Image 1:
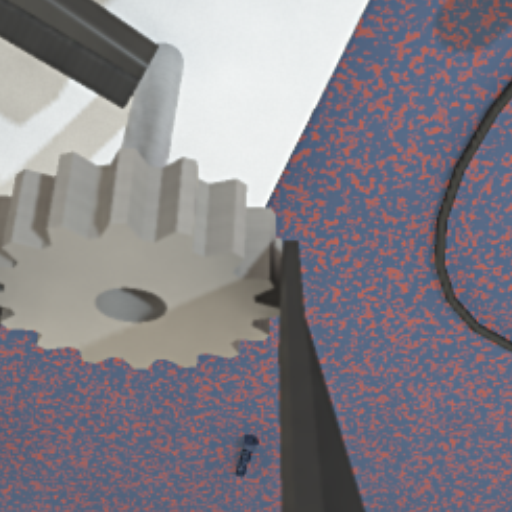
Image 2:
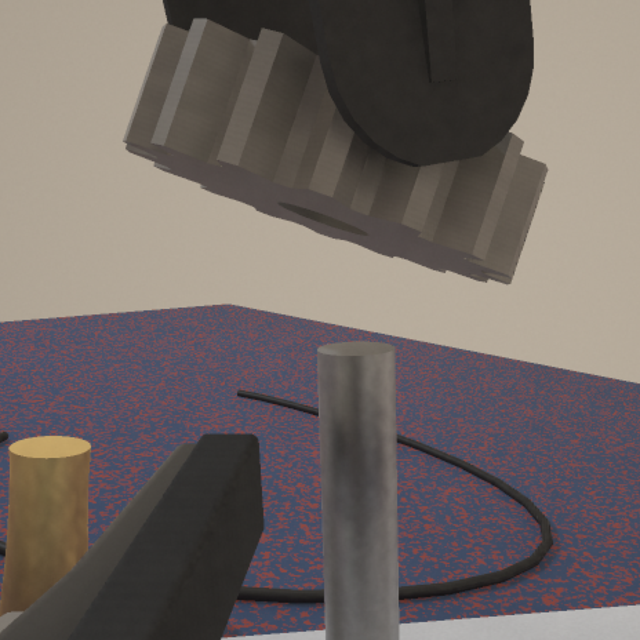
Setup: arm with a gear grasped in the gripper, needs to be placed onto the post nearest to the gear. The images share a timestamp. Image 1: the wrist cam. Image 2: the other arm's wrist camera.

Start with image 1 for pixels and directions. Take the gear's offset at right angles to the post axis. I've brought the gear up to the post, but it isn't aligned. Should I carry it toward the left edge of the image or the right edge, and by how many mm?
The left edge, 1.9 mm
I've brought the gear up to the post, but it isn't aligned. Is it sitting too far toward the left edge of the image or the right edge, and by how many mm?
The right edge, 1.9 mm
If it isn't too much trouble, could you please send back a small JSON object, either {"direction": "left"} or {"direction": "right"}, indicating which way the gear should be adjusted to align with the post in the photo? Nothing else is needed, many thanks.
{"direction": "left"}
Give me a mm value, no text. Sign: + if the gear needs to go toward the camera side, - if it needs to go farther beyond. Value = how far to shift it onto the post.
-3.6
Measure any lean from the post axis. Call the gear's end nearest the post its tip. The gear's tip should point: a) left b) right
b
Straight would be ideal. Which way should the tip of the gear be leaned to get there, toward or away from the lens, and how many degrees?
Away from the lens, 21°
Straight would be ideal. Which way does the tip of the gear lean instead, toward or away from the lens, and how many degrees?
Toward the lens, 21°
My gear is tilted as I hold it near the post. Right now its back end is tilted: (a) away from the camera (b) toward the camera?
a
